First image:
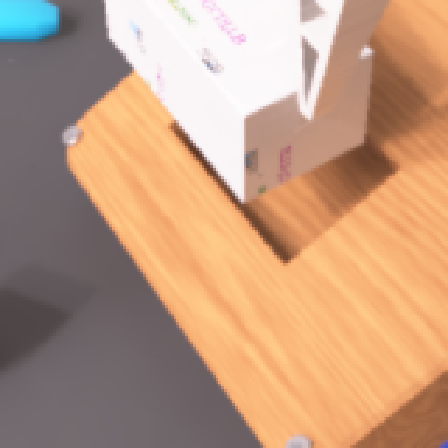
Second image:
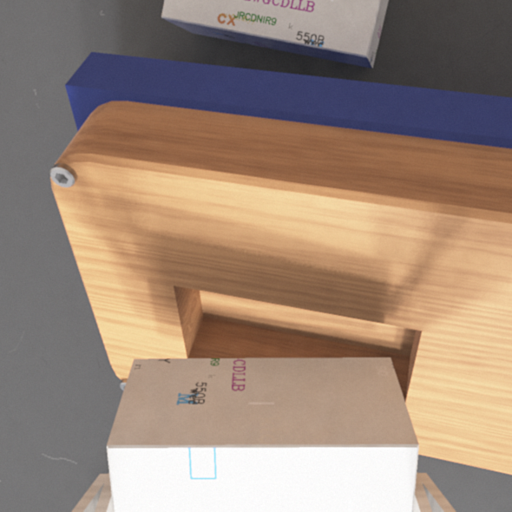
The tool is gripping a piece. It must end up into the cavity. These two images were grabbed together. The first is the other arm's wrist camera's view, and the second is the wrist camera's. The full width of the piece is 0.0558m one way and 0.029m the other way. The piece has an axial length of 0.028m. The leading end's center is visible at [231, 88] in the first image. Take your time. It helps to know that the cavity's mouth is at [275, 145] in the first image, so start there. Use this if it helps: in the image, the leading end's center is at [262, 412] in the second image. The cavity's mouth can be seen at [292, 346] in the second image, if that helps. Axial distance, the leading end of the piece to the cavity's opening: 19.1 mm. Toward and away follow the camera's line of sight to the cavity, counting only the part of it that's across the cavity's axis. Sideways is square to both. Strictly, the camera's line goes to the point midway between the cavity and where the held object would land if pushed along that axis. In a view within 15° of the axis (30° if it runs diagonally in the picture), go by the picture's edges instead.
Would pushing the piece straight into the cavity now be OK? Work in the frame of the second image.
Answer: Not yet. Tilt the piece's rear end 10° to the left and 26° further from the camera, pivoting on its leading end. Move the piece 3.0 mm to the right. Then guide it straight in.
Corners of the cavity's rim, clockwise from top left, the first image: [167, 126], [267, 39], [401, 168], [284, 266]
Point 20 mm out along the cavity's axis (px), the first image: [233, 94]
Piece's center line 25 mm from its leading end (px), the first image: [230, 7]
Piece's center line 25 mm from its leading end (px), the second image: [262, 496]
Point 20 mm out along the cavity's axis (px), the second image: [274, 420]
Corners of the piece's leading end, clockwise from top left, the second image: [134, 357], [390, 356], [382, 464], [142, 464]
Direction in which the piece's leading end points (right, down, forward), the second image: [0.01, -0.34, 0.94]
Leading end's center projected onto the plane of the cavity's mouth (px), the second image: [281, 342]
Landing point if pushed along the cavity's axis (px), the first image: [271, 137]
